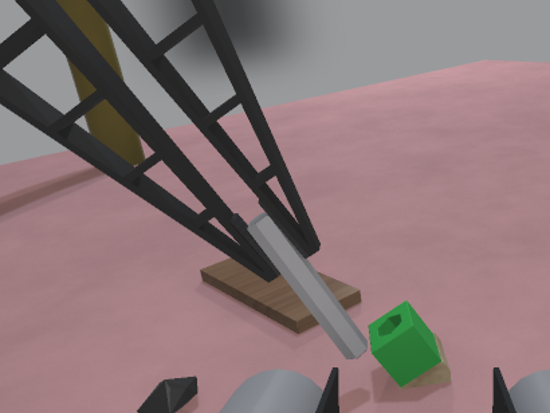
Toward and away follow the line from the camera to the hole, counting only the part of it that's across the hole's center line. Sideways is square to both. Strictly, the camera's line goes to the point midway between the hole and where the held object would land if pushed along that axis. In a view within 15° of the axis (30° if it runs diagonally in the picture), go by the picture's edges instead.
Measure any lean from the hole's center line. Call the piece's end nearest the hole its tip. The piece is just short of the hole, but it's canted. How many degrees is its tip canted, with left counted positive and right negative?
+3°

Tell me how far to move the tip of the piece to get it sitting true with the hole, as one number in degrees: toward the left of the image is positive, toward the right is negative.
-3°

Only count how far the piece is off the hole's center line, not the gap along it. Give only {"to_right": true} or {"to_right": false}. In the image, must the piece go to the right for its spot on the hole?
{"to_right": true}
